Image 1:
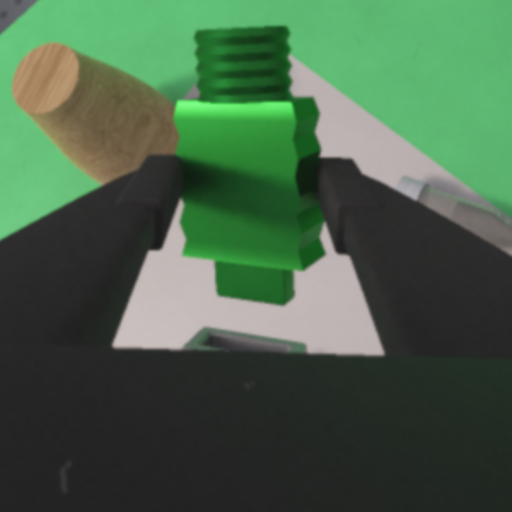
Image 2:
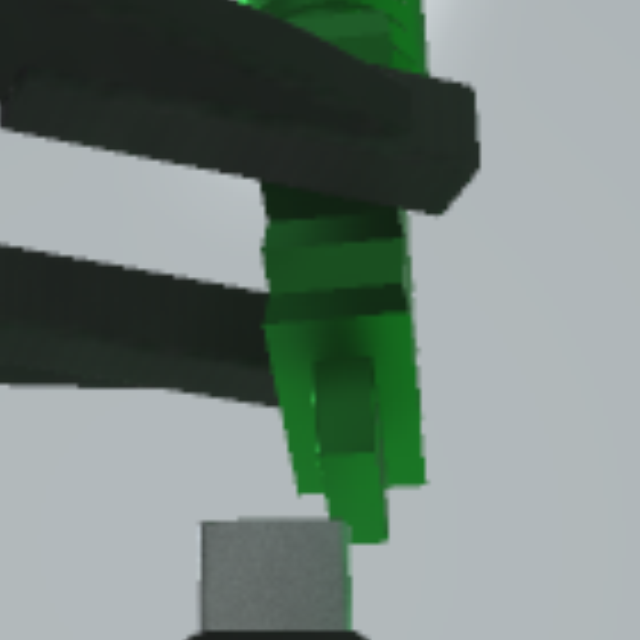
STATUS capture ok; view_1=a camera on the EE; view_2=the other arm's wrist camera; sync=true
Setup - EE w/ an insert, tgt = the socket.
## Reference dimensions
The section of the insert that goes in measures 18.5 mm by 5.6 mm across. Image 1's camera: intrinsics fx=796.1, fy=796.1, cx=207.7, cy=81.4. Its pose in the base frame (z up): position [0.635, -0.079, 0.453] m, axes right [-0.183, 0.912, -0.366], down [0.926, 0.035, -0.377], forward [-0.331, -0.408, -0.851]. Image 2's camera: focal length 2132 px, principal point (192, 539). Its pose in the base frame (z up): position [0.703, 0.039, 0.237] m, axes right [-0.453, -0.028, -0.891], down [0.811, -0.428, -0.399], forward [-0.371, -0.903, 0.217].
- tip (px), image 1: (255, 297)
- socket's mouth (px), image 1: (244, 344)
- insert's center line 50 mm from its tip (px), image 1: (244, 88)
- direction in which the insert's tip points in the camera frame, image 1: [0.05, 1.00, 0.08]
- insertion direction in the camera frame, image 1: [0.00, 1.00, 0.10]
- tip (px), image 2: (354, 500)
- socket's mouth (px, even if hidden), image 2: (269, 579)
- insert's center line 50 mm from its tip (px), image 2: (334, 92)
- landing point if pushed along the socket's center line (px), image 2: (357, 579)
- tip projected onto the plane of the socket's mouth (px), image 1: (255, 330)
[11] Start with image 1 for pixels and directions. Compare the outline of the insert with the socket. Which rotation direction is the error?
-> Clockwise
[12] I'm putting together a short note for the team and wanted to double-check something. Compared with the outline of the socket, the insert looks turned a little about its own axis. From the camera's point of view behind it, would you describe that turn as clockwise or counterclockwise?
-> Clockwise
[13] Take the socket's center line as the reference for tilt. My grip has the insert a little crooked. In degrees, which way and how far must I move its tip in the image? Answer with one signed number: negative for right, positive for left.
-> 3°
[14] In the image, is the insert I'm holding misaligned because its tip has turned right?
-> Yes
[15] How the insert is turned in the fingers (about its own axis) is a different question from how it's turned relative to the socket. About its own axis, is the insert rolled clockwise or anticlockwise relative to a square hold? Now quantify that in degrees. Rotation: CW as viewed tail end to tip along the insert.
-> clockwise, 28°
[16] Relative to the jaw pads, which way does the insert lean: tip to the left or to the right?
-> right
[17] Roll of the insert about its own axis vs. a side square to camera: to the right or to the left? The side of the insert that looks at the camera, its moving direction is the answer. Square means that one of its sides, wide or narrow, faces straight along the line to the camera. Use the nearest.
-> left
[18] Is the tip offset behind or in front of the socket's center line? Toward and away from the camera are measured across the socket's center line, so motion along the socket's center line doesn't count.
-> behind
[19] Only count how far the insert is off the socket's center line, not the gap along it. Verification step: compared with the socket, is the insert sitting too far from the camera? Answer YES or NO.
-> YES
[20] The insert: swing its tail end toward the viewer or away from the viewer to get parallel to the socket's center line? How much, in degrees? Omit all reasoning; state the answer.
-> toward, 1°
